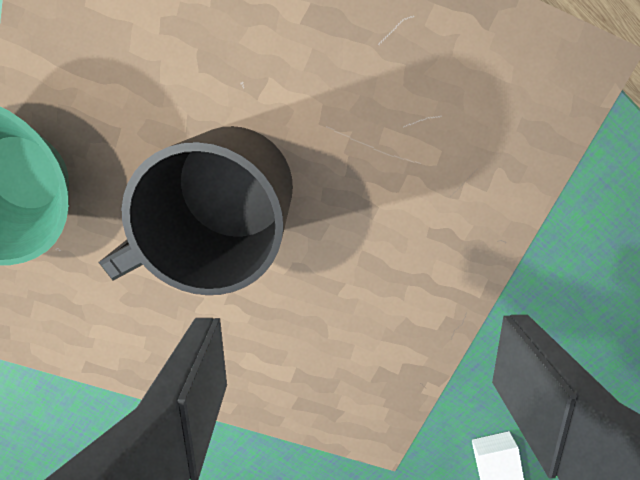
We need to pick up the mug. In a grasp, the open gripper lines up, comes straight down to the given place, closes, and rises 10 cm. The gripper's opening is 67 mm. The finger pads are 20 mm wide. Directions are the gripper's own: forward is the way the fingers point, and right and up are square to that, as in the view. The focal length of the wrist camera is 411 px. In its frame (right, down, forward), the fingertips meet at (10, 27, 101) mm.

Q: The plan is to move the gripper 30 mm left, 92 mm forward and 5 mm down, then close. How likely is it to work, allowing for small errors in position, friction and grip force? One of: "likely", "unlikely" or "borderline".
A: borderline

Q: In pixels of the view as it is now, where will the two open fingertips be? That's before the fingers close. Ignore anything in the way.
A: (201, 240) and (347, 239)
